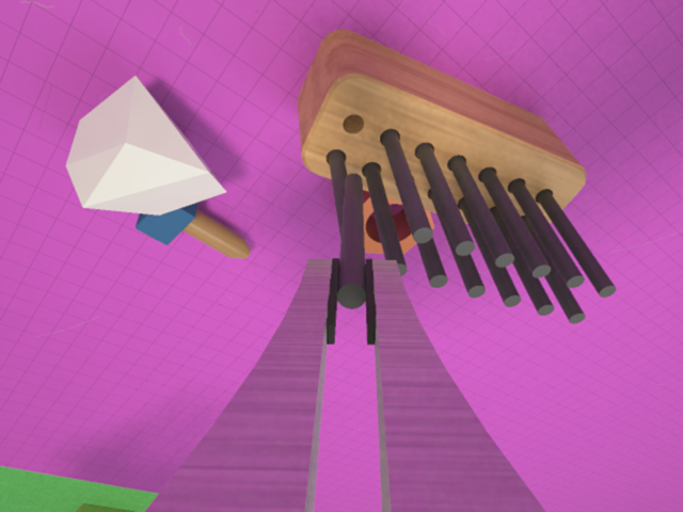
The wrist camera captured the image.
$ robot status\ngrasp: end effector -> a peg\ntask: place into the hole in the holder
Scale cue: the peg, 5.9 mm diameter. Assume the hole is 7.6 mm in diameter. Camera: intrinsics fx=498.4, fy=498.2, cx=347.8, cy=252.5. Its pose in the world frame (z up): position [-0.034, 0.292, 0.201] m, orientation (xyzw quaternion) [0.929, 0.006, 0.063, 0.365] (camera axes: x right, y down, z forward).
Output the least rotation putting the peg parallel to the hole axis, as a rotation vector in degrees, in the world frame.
[16, 8, 0]
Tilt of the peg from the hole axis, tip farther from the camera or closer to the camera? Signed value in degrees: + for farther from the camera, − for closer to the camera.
+18
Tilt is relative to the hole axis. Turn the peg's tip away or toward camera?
toward
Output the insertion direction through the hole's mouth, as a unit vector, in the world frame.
[0.00, 0.00, -1.00]
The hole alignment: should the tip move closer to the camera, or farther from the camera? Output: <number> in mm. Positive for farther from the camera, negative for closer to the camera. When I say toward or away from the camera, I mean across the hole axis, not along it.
-8.1
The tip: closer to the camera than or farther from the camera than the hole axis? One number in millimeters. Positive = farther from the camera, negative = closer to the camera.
+8.1
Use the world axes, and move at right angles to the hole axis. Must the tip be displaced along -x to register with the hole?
No
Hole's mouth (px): (353, 124)
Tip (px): (353, 181)
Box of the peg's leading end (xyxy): [344, 173, 362, 189]
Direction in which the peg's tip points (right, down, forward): [0.02, -0.44, 0.90]
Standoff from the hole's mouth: 22.3 mm
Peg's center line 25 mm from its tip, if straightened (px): (363, 230)
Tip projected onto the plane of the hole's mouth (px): (346, 146)
